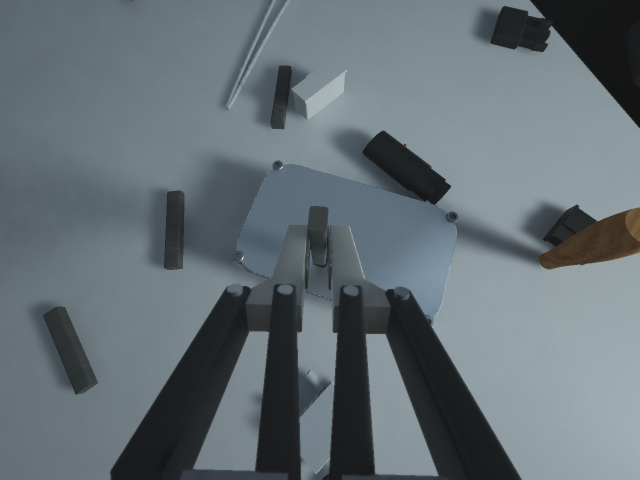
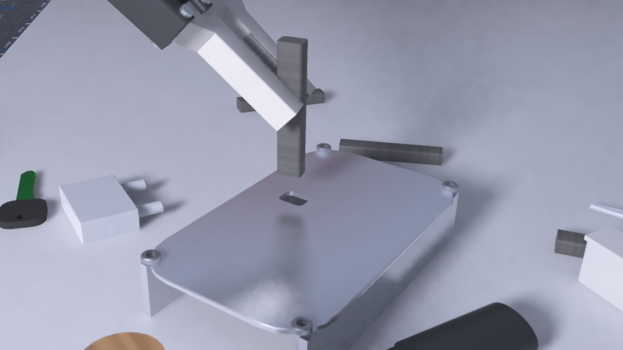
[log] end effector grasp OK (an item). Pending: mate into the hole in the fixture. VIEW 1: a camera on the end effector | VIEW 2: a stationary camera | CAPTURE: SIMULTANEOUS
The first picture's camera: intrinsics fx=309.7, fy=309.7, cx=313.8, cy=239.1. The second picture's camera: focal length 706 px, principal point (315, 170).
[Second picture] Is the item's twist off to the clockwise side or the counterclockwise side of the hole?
counterclockwise

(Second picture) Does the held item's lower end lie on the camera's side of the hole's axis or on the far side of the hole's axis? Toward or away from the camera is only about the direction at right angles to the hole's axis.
Far side

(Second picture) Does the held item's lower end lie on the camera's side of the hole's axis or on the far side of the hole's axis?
Far side
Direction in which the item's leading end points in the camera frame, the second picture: [-0.03, 0.89, 0.46]
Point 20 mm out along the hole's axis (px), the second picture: (295, 153)

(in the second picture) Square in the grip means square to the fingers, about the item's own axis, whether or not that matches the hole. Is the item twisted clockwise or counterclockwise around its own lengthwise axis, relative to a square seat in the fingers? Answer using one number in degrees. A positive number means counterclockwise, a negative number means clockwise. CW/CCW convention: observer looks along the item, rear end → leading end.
-4
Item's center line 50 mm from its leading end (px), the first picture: (318, 222)
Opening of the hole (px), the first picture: (321, 257)
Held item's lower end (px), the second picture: (291, 172)
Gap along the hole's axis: 11.1 mm
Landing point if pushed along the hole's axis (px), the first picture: (320, 260)

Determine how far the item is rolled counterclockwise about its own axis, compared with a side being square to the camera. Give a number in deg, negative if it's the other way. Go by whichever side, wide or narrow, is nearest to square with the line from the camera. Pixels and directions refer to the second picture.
-21
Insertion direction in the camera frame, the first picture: [0.04, 0.31, 0.95]
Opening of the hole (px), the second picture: (294, 198)
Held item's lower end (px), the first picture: (319, 255)
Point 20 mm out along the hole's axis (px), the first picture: (320, 247)
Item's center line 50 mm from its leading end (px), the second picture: (292, 50)
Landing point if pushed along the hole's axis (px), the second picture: (290, 196)
